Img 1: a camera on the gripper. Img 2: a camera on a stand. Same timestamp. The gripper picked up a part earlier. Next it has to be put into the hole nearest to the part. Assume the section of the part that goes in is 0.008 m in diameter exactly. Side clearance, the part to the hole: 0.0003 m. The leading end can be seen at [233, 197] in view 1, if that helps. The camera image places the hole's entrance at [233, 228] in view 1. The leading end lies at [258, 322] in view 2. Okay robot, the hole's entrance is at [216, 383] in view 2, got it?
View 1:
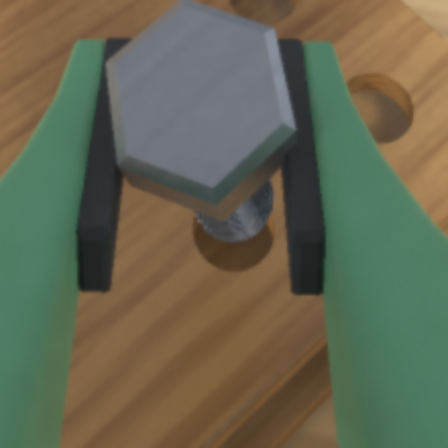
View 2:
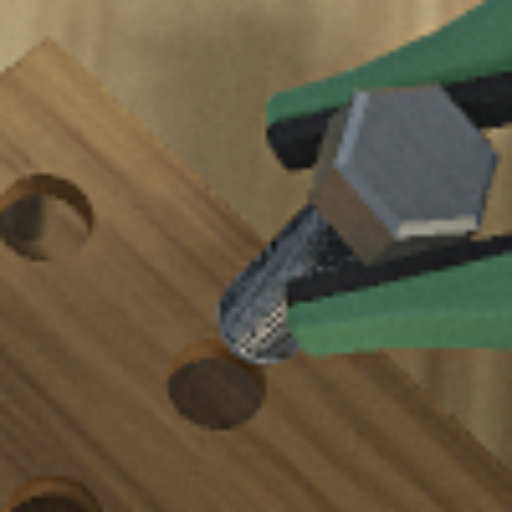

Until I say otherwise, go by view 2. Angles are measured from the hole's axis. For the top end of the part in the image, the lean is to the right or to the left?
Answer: right
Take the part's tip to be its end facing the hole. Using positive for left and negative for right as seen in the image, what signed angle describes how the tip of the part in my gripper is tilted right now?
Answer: 15°
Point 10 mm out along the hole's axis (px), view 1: [235, 182]
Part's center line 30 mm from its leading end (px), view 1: [204, 114]
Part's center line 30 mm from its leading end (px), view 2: [394, 184]
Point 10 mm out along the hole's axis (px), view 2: [228, 331]
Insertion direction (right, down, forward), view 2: [-0.04, 0.54, 0.84]
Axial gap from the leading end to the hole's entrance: 11.8 mm
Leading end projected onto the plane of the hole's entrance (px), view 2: [243, 385]
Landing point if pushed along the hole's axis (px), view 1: [231, 251]
